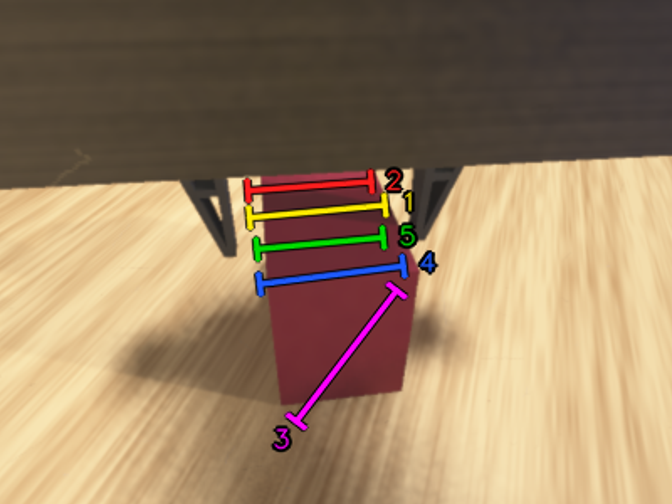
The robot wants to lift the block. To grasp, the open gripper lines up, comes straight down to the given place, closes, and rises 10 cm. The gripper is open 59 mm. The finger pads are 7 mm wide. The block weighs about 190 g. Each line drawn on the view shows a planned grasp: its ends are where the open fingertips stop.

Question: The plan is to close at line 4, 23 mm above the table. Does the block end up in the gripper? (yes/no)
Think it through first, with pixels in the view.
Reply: Open fingertips: (259, 284) and (403, 266)
Way in: clear.
The fingers overlap it by 35 mm from their tips.
Width at the pads: 44 mm
Once gripped, the pads press on it head-on.
Weight: about 190 g
Center of mass: (326, 266), 2 mm horizontally from the middle of where it's gripped
The pads can hold that.
Answer: yes
